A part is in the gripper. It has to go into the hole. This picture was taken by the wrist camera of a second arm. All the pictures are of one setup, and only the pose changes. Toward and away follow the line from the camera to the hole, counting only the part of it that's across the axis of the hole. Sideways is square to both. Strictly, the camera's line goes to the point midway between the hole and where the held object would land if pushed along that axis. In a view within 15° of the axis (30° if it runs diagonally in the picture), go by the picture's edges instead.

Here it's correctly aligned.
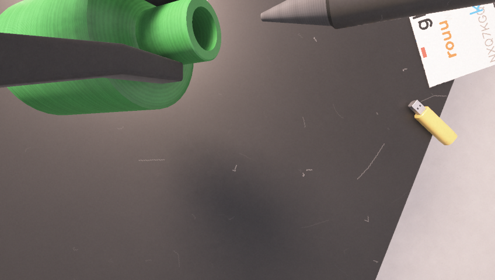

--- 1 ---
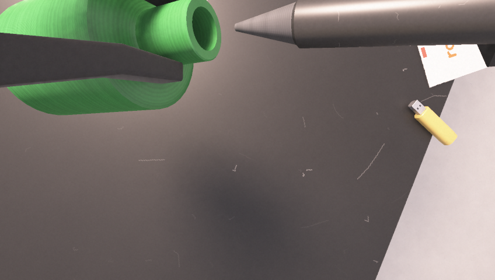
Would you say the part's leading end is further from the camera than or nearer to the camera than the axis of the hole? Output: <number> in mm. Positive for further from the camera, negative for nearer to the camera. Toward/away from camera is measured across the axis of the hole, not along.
0.8
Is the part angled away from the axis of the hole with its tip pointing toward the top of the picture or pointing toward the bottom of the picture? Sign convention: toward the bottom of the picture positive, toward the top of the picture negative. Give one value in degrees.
-6.6
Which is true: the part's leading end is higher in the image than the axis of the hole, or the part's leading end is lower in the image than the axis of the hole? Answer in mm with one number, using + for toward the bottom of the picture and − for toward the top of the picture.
1.3

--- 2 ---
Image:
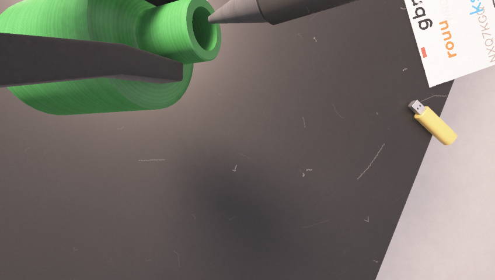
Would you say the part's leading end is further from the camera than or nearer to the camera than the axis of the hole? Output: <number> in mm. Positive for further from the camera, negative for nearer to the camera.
-1.6
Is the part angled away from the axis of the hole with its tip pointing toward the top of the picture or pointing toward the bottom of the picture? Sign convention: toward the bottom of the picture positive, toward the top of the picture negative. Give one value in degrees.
4.9
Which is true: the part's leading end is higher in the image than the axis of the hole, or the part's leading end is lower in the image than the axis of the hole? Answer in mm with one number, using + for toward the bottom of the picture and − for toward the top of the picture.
-2.3

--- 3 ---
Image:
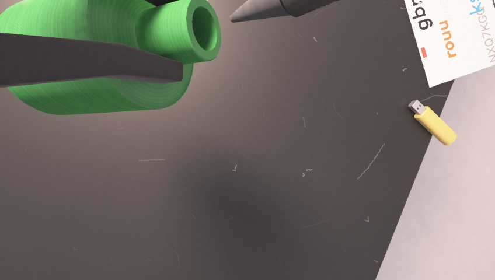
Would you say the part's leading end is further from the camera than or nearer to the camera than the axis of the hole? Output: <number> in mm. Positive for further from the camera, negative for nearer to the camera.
2.2
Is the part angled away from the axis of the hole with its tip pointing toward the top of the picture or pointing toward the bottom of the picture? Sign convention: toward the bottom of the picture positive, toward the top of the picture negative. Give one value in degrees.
9.8
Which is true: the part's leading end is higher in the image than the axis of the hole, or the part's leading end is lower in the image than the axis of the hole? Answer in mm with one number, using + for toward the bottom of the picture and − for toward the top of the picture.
-1.2

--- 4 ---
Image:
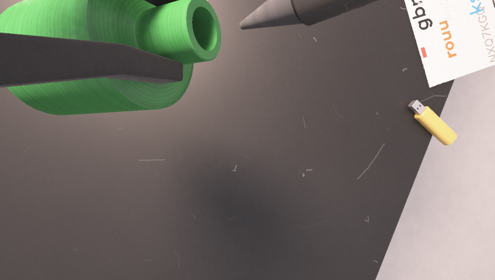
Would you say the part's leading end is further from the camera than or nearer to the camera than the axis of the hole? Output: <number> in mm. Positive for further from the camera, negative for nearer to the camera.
0.9
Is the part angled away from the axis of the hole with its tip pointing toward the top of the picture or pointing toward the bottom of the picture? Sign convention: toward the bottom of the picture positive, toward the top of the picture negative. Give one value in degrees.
9.1
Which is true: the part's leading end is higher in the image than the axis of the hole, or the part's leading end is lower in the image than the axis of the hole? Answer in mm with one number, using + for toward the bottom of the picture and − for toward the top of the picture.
1.2

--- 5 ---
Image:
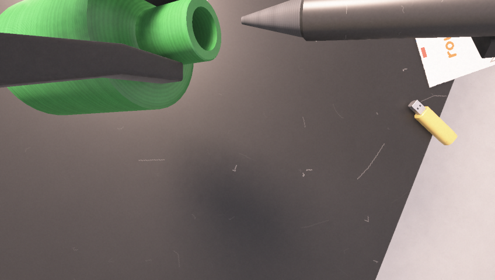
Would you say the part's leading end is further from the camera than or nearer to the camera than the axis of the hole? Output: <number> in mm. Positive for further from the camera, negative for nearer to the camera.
4.2
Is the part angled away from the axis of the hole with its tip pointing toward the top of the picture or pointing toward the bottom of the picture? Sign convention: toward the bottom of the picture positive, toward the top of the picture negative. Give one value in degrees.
-7.4
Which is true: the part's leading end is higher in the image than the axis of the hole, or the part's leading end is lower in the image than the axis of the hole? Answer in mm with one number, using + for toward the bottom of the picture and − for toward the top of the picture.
-0.2

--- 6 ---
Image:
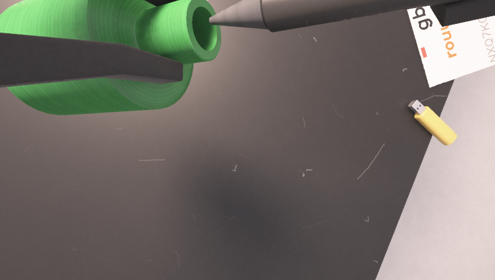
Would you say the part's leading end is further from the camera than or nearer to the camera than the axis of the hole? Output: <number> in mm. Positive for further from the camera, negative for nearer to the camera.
3.7
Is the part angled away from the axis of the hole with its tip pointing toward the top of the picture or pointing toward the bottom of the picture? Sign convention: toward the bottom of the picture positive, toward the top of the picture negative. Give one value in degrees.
-0.7
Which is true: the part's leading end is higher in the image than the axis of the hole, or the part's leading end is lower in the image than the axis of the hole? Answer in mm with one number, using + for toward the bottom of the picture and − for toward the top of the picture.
-2.0

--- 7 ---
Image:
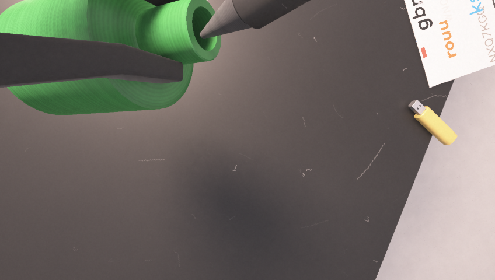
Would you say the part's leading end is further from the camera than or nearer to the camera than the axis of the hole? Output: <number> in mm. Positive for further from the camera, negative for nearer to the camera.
-2.9
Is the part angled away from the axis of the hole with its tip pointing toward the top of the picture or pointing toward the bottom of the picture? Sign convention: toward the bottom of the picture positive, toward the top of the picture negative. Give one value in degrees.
15.2
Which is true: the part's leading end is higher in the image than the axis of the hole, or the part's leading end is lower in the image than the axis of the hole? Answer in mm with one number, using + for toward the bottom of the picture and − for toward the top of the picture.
1.7
